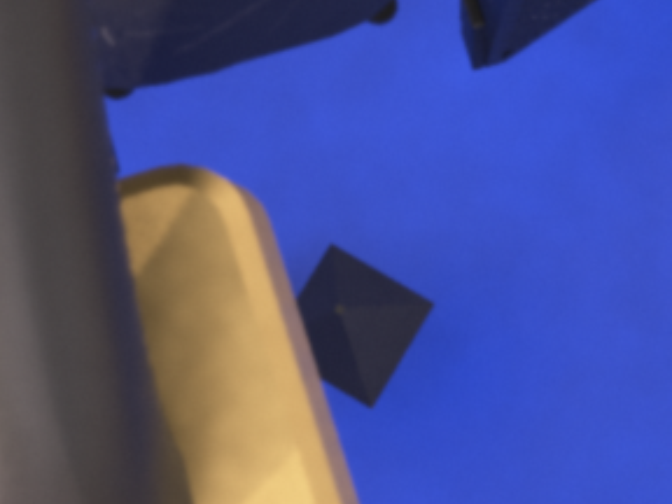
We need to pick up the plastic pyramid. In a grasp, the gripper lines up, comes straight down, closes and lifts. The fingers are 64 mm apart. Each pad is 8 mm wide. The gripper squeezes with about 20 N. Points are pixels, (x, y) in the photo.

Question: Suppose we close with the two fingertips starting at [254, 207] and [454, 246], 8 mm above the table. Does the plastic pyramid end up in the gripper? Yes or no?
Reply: No
